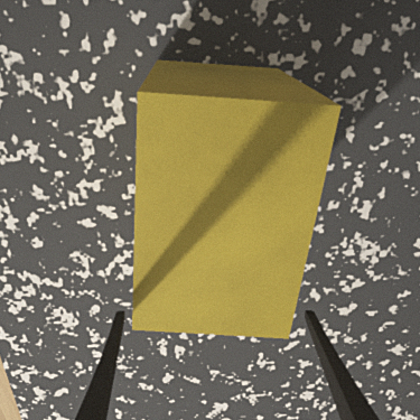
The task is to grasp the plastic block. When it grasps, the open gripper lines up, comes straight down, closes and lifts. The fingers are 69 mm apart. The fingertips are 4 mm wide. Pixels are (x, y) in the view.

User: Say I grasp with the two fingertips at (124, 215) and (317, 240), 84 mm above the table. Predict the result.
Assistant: It's held firmly, and lifts cleanly.
